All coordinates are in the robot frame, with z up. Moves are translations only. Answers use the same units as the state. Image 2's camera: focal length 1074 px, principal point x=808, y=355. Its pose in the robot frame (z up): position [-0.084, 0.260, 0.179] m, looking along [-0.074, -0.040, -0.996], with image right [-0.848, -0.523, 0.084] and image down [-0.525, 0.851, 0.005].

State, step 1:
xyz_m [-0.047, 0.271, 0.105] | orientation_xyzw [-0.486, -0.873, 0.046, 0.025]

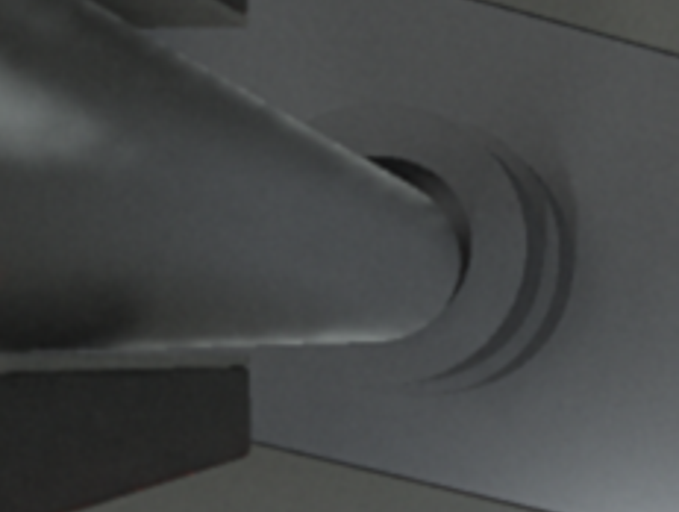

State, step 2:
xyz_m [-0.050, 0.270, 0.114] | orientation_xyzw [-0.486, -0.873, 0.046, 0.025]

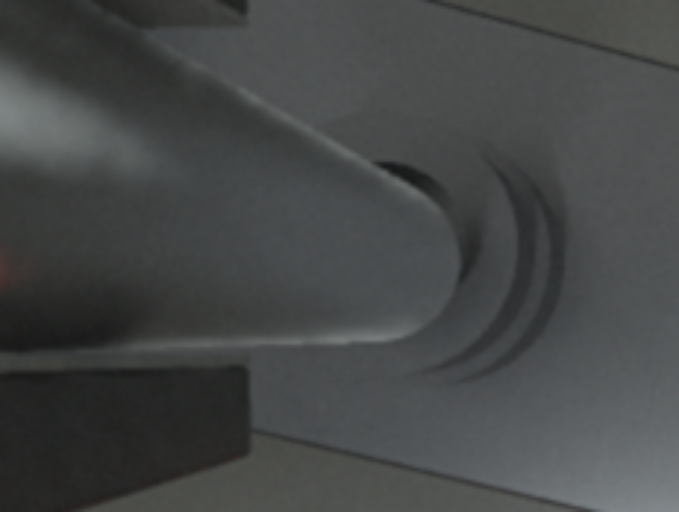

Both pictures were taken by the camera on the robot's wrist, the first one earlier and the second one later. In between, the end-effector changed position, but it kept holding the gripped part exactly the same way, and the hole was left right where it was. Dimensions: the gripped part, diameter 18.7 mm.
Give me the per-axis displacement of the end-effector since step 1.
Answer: [-0.003, -0.001, 0.009]
